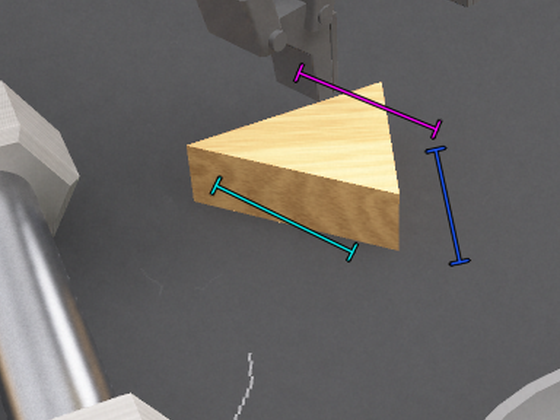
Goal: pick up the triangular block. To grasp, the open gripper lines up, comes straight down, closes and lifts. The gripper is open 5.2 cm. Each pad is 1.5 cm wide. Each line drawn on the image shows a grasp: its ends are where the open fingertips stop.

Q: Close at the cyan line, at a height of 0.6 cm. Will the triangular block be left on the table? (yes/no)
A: yes
